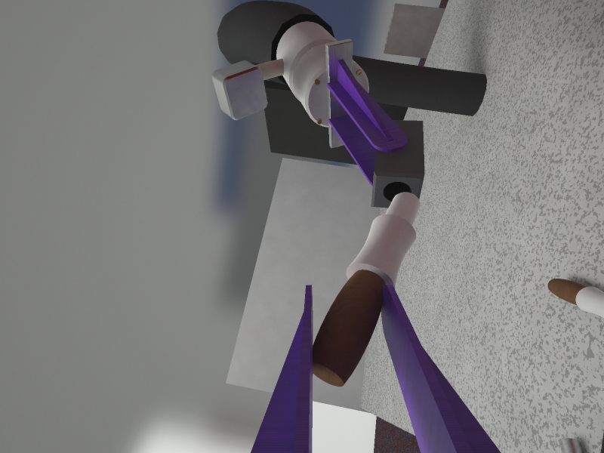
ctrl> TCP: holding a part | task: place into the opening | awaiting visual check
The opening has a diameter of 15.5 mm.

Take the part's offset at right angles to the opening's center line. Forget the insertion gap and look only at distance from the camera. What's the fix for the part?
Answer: Move it away from the camera.

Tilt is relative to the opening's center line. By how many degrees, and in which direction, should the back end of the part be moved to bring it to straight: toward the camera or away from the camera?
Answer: 4°, away from the camera

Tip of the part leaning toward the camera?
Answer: No

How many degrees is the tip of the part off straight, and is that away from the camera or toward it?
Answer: 4°, away from the camera

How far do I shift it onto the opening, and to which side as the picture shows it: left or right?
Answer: 5.4 mm to the left

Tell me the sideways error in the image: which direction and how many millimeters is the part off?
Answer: Right, 5.4 mm

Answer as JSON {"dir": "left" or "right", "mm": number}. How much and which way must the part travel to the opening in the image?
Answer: {"dir": "left", "mm": 5.4}

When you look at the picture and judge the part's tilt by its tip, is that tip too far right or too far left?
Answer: The tip is too far right.

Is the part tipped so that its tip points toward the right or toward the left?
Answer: Its tip points toward the right.

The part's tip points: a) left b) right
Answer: b
